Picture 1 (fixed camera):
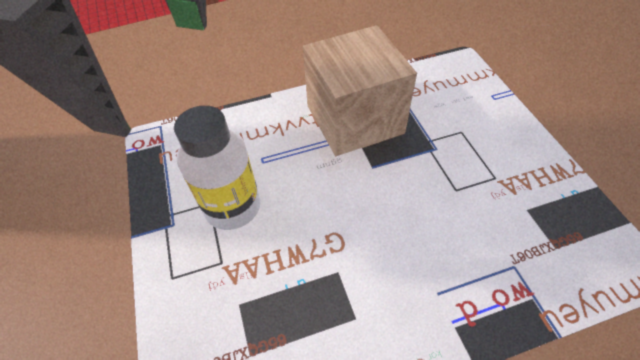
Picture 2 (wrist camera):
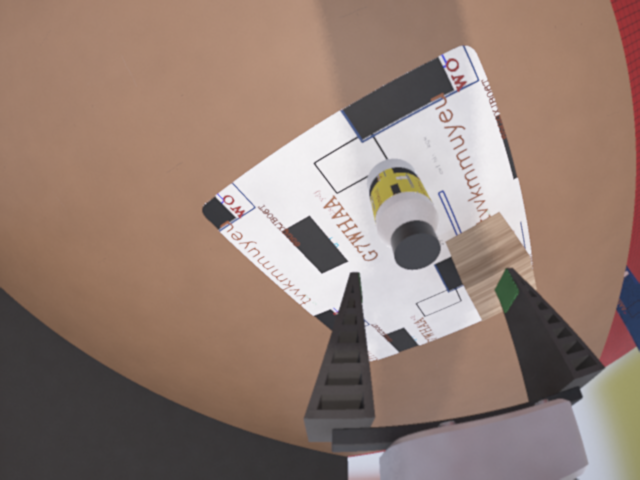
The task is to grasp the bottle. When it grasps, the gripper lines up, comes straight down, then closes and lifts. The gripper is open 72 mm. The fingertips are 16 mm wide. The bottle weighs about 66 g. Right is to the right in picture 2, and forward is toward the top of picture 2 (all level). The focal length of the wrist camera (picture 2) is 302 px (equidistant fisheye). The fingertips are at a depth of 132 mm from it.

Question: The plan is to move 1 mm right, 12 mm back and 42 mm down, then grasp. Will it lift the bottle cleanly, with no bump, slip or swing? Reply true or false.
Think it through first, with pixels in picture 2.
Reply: Open fingertips: (353, 243) and (467, 243)
Their height above the table: 74 mm
Way in: clear.
The fingers overlap it by 9 mm from their tips.
Width at the pads: 27 mm
Once gripped, the pads press on it head-on.
Weight: about 66 g
Center of mass: (402, 207), 1 mm horizontally from the middle of where it's gripped
The pads can hold that.
Answer: true

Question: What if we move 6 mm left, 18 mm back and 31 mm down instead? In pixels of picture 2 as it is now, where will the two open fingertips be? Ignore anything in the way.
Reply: (340, 263) and (460, 262)

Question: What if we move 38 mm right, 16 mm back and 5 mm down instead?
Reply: (427, 297) and (535, 290)
